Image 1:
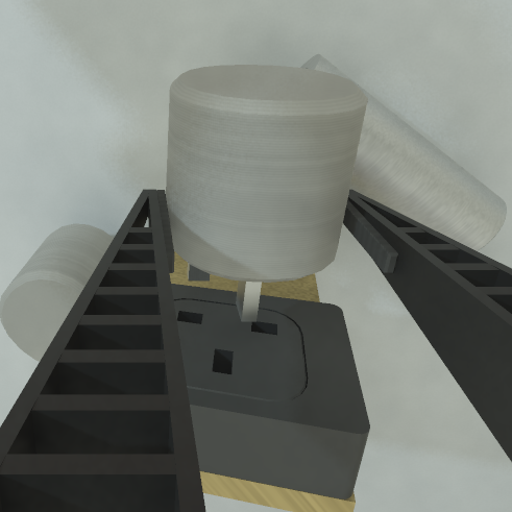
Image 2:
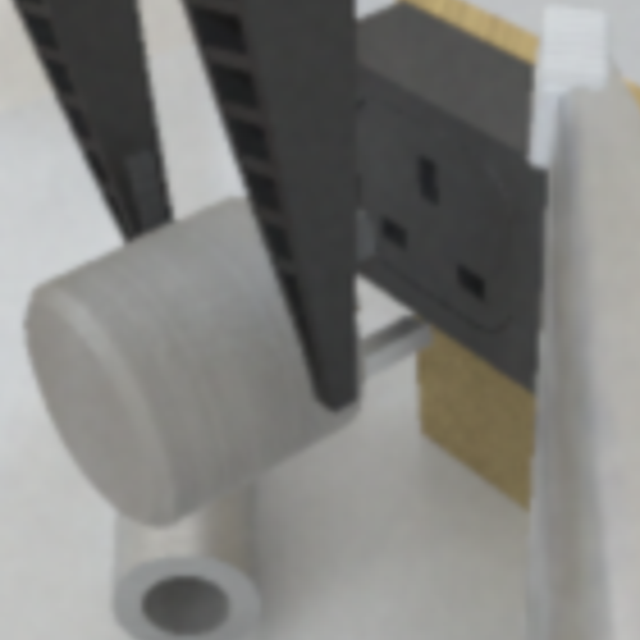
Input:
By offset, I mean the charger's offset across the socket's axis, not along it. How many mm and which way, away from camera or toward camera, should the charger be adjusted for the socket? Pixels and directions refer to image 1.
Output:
7.7 mm toward the camera.
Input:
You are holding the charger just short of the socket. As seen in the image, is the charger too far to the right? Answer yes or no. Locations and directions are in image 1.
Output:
Yes
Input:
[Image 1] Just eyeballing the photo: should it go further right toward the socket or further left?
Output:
It should go further left.
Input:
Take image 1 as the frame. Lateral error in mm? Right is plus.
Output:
3.0 mm
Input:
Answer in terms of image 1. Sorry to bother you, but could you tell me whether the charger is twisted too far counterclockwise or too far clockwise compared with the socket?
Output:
Counterclockwise
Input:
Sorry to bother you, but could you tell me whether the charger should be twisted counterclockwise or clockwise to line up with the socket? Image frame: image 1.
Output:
Clockwise
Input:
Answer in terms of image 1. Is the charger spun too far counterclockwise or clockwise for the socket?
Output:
Counterclockwise
